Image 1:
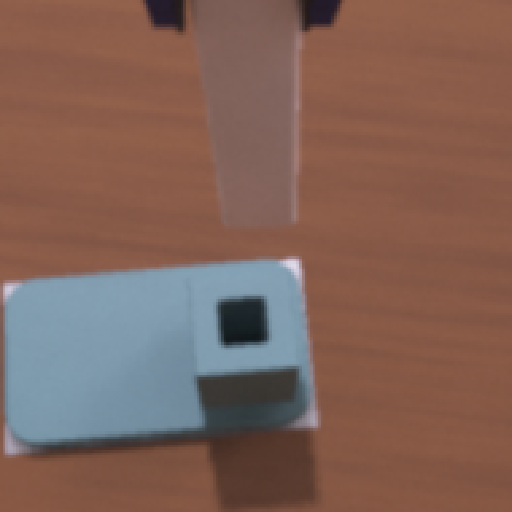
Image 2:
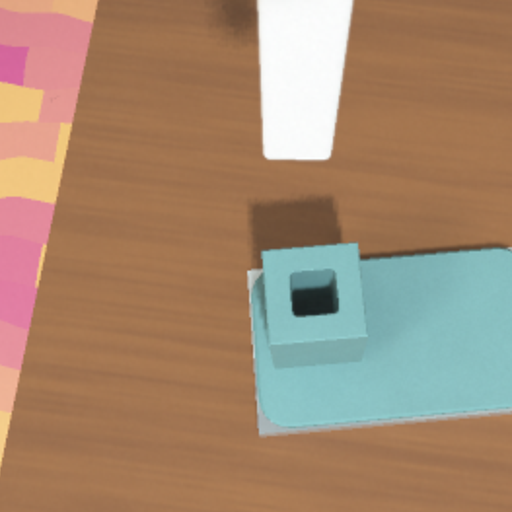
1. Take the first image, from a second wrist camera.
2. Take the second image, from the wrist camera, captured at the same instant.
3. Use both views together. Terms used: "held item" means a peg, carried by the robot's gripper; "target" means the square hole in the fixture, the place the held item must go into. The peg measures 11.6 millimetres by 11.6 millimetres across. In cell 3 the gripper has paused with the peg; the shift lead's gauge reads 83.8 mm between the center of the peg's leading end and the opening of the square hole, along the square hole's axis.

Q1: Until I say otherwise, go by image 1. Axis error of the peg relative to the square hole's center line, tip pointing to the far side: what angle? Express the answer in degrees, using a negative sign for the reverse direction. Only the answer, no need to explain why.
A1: -0.2
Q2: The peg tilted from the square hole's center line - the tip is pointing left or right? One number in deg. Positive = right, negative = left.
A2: 2.3
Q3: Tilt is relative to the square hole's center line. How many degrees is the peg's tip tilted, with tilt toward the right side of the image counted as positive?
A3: 2.3°
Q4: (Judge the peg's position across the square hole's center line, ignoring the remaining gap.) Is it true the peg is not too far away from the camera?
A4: Yes
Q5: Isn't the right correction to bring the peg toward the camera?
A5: No
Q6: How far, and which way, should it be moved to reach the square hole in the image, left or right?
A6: 3 mm left
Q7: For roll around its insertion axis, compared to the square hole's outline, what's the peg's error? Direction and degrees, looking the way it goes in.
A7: Clockwise 4.8°
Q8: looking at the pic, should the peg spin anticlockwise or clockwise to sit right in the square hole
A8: anticlockwise
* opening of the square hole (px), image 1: x=243, y=321
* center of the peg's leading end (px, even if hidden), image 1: x=259, y=195
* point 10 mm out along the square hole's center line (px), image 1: x=242, y=308
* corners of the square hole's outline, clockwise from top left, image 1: x=216, y=300, x=265, y=296, x=270, y=343, x=220, y=347
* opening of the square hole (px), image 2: x=314, y=292
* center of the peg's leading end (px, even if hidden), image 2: x=297, y=129
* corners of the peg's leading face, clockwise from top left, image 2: x=267, y=102, x=327, y=102, x=327, y=157, x=266, y=157
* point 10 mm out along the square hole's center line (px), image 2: x=314, y=281
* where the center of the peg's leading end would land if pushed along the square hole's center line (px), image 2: x=302, y=268
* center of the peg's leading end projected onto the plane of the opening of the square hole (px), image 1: x=255, y=346
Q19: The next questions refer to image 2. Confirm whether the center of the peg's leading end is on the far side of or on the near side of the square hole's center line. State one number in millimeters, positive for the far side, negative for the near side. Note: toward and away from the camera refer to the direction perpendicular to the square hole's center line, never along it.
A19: 6
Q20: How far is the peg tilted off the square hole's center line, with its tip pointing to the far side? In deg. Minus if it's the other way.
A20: 0.3
